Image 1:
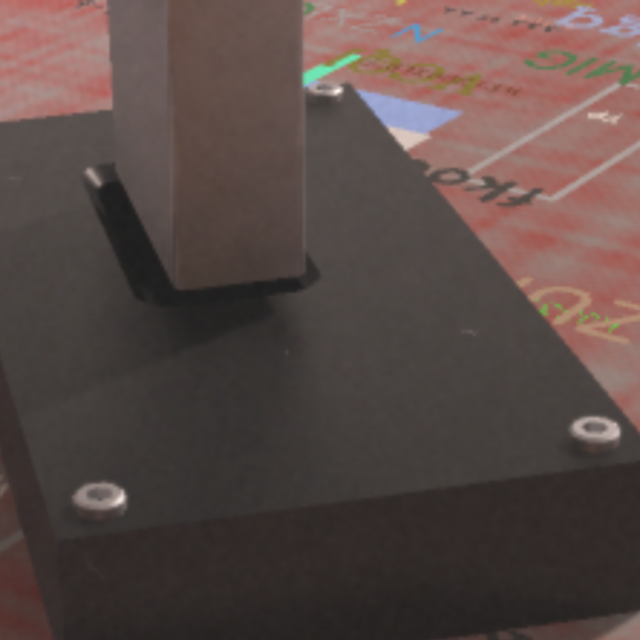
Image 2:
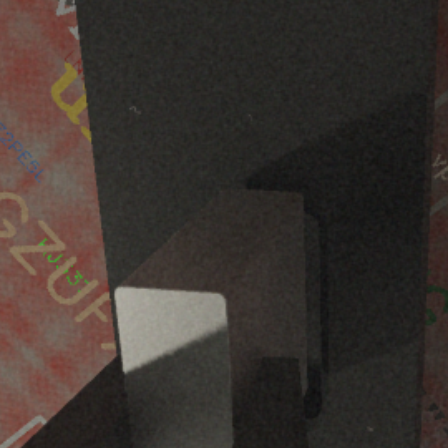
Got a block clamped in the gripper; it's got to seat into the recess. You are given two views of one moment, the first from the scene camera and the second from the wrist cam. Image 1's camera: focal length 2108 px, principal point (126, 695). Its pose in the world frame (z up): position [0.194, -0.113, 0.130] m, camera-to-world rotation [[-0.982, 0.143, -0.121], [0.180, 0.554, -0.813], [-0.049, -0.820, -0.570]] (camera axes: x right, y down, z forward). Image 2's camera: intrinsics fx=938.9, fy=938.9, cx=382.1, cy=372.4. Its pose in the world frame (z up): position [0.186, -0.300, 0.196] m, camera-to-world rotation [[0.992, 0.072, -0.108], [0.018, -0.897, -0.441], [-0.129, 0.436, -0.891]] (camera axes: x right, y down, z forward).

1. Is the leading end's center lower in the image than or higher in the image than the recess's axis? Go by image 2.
higher

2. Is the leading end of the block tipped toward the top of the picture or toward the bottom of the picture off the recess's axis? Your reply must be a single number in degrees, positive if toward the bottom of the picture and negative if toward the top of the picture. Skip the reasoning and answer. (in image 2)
0
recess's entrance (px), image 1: (194, 223)
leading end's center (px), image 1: (204, 218)
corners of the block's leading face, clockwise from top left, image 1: (114, 167), (229, 154), (306, 276), (176, 292)
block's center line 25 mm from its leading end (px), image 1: (199, 27)
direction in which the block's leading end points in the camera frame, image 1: [0.05, 0.82, 0.57]
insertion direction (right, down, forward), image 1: [0.05, 0.82, 0.57]
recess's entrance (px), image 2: (271, 322)
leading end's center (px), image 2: (265, 294)
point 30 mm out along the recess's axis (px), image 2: (232, 387)
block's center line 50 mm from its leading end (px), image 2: (188, 411)
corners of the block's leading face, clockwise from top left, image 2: (220, 187), (303, 192), (307, 392), (232, 386)
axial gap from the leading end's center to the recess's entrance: 3.7 mm
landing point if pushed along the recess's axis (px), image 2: (270, 288)
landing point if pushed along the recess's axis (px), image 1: (205, 245)
